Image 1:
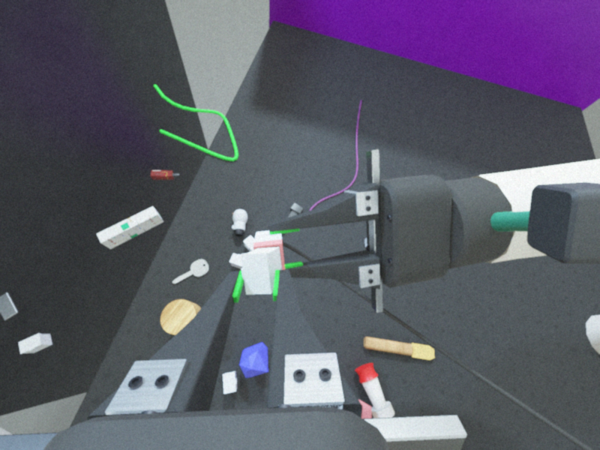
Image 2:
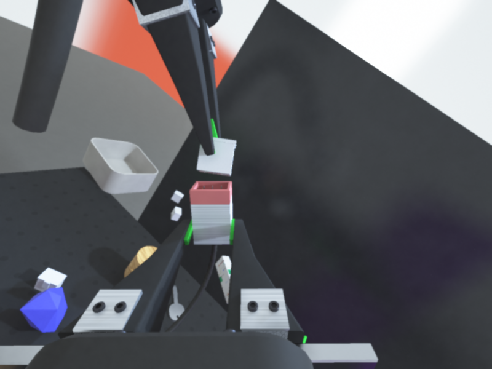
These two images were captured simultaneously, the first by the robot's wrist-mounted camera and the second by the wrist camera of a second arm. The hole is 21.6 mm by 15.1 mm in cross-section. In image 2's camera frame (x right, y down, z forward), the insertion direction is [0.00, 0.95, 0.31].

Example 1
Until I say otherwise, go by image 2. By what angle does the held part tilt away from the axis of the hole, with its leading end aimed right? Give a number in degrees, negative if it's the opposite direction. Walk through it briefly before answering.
Leading end at [214, 173]
20 mm back along its center line: [218, 143]
If it were straight, that would be at [213, 142]
The difference has a component of 5.7 px right
At about 1.57 px/mm, that's 5.7 / 1.57 = 3.6 mm
Its tail end leans asin(3.6 / 20) = 10° that way, so its leading end points left
So: -10

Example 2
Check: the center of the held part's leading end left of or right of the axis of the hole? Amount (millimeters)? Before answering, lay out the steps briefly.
Leading end at [214, 173], hole at [211, 185]
Gap along the axis ≈ 8.8 mm
Pushed straight in, it lands at [215, 185]
Its miss has a component of 3.2 px right
Scale that way ≈ 1.51 px/mm
Offset = 3.2 / 1.51 = 2.1 mm
So: 2.1 mm right

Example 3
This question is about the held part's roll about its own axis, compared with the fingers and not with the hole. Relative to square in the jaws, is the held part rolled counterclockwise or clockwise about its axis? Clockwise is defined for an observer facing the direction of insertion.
counterclockwise

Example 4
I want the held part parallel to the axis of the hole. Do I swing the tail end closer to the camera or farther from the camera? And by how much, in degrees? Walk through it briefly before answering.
If it were straight, the held part would be seen about 75° from end-on
It's seen about 94° from end-on
Its tail end leans 94 - 75 = 19° farther from the camera, so its leading end points closer to the camera
So: 19 deg closer

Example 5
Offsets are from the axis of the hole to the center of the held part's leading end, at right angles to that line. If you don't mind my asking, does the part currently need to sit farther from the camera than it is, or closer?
farther

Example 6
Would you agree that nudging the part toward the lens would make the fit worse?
Yes
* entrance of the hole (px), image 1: [269, 263]
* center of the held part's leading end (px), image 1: [270, 264]
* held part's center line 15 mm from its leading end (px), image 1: [260, 270]
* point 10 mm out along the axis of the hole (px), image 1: [269, 268]
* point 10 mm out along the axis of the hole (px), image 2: [211, 171]
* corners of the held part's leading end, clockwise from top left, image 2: [196, 169], [230, 174], [230, 176], [199, 171]
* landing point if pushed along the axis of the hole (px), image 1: [270, 259]
